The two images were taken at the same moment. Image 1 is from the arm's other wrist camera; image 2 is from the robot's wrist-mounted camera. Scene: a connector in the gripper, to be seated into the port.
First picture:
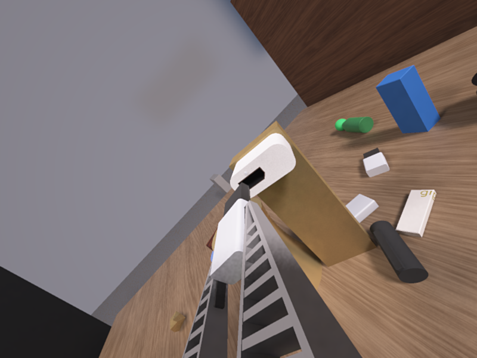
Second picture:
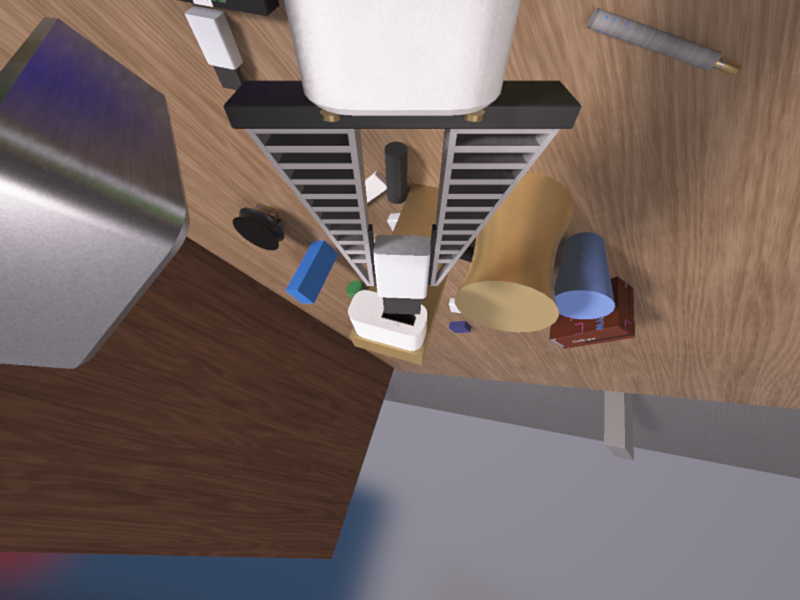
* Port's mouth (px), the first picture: (252, 179)
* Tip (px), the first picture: (238, 195)
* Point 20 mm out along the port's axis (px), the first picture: (250, 195)
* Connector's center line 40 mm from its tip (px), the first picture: (235, 259)
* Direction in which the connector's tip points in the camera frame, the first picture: [0.03, -0.56, 0.83]
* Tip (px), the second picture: (402, 308)
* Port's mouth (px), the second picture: (399, 315)
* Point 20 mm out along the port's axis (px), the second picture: (397, 298)
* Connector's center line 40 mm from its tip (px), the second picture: (402, 252)
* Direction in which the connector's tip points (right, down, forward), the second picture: [0.00, 0.59, 0.81]
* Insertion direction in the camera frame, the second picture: [0.05, 0.47, 0.88]
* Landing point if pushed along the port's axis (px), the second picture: (404, 324)
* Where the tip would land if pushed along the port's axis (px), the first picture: (242, 178)
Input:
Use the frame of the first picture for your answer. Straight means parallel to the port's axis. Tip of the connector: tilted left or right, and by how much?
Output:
Left by 6°
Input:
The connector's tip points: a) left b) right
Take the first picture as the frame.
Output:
a
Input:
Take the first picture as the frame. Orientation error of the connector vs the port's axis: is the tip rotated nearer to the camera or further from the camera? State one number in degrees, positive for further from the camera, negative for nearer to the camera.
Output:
-5
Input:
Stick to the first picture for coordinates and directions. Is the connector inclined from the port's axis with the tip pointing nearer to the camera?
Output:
Yes
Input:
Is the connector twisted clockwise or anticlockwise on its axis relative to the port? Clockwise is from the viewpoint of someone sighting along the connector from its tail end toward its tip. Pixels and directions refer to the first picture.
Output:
Anticlockwise
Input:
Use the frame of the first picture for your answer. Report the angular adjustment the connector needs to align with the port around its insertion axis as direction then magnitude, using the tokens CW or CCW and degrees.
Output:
CW 15
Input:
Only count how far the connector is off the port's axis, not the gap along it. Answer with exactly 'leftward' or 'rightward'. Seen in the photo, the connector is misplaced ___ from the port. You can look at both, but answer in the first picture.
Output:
leftward
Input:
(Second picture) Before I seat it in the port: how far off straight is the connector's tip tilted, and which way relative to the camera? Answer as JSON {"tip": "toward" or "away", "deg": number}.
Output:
{"tip": "toward", "deg": 8}
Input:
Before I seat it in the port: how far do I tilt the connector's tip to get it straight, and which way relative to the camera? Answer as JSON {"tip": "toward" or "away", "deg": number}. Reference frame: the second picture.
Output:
{"tip": "away", "deg": 8}
